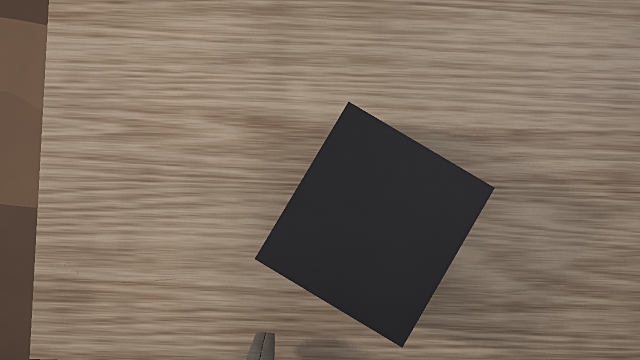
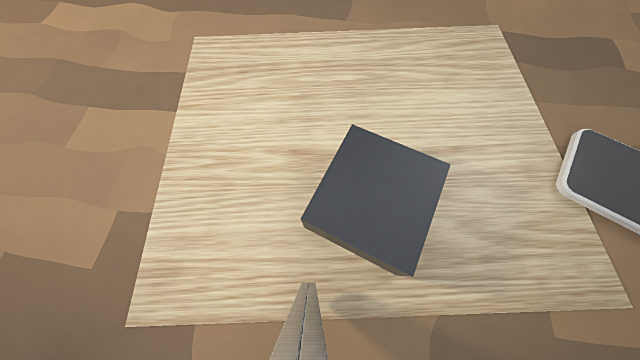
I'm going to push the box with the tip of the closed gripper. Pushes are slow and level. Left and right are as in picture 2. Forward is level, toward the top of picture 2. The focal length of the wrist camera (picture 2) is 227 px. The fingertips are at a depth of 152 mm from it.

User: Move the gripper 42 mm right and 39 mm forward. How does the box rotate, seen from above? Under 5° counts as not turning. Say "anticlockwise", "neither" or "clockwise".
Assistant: anticlockwise
